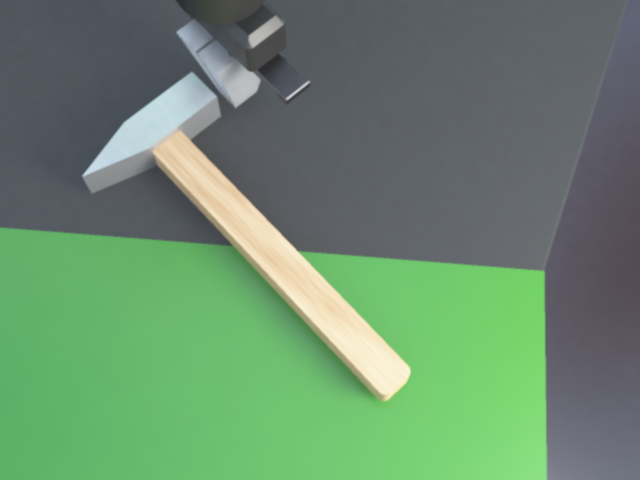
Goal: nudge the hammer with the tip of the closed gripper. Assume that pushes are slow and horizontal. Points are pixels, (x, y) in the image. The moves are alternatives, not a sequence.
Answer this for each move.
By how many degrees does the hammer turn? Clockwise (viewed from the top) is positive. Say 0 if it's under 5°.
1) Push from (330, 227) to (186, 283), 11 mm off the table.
41
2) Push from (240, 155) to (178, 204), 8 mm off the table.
44
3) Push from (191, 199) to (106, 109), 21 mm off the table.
32
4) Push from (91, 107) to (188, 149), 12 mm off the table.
0
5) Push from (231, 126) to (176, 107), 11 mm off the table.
-26
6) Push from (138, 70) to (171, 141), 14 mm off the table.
0
